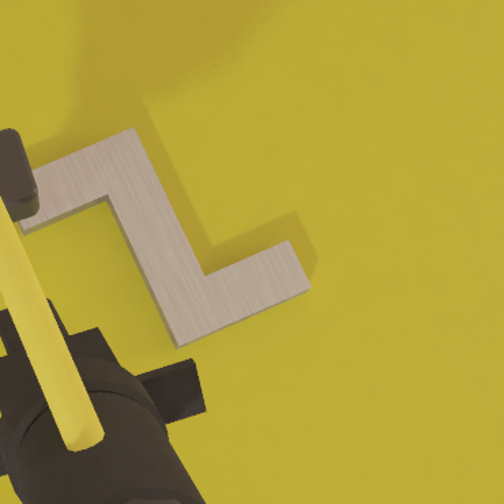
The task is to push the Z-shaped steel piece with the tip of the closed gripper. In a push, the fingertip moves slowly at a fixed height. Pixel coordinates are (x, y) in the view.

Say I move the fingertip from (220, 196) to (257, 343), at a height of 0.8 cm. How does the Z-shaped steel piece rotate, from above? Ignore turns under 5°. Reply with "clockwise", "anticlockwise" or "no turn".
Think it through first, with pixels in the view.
In the view, it goes mostly down.
The center of mass is at (154, 238).
The push's line passes right of the center of mass.
Pushing down, right of the center of mass, turns it clockwise.
Answer: clockwise
